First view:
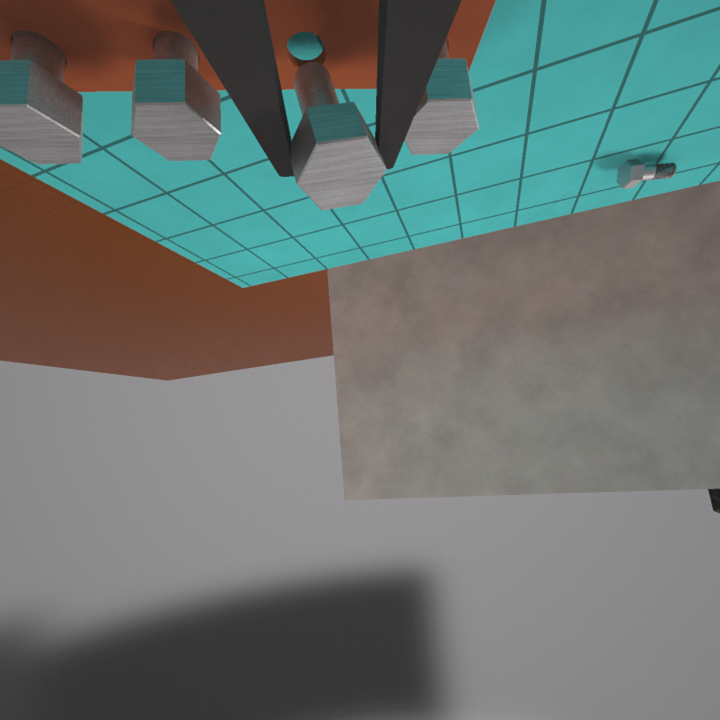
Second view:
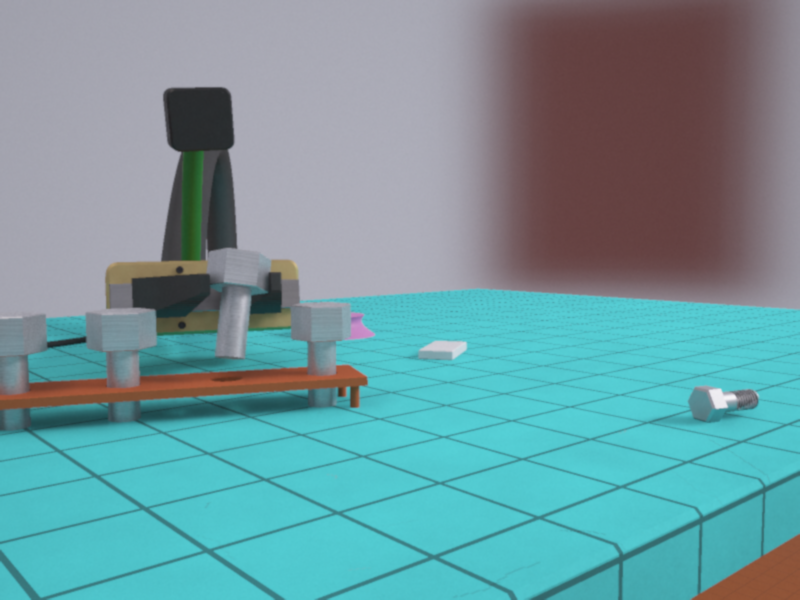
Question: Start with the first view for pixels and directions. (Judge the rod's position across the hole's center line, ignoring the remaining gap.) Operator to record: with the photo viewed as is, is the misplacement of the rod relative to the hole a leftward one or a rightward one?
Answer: Rightward
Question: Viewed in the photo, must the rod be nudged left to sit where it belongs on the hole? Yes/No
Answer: Yes
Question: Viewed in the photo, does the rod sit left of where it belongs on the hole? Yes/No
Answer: No
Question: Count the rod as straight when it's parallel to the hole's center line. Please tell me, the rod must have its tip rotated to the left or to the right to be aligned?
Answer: To the right.
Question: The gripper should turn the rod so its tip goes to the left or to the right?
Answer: So the tip goes to the right.
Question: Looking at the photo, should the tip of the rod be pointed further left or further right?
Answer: It should be pointed further right.
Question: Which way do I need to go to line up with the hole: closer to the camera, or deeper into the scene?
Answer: Closer to the camera.
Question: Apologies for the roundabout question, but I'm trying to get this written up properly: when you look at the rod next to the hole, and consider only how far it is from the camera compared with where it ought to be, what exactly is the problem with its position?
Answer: It's too far from the camera
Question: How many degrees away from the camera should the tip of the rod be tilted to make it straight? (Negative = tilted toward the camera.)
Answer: -13°
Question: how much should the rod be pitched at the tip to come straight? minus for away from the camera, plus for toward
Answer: +13°
